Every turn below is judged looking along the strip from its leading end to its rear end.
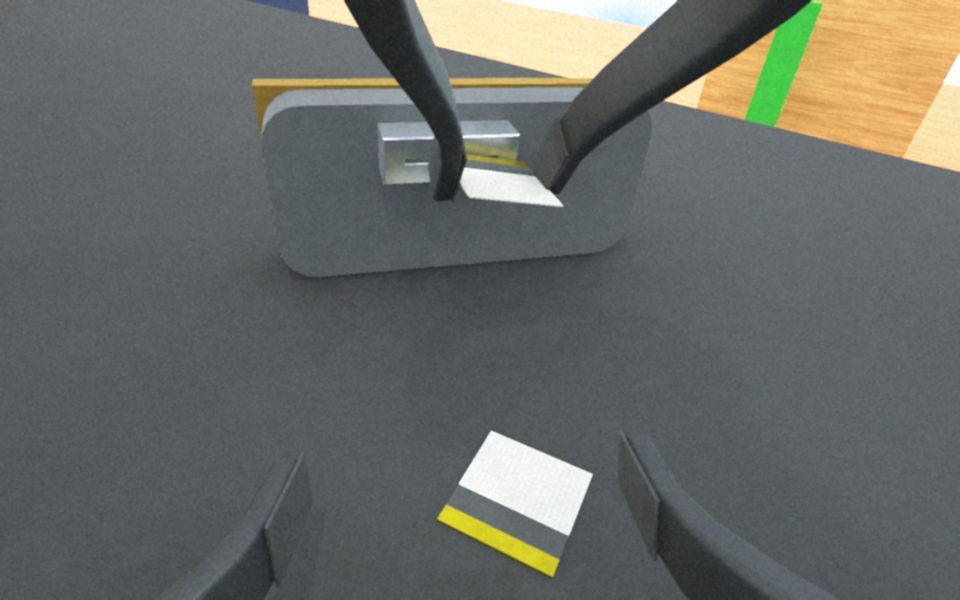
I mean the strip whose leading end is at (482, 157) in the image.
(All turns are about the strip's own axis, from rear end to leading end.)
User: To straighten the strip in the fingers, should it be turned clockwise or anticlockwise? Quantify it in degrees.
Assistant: clockwise, 11°
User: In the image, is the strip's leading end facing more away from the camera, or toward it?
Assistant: away
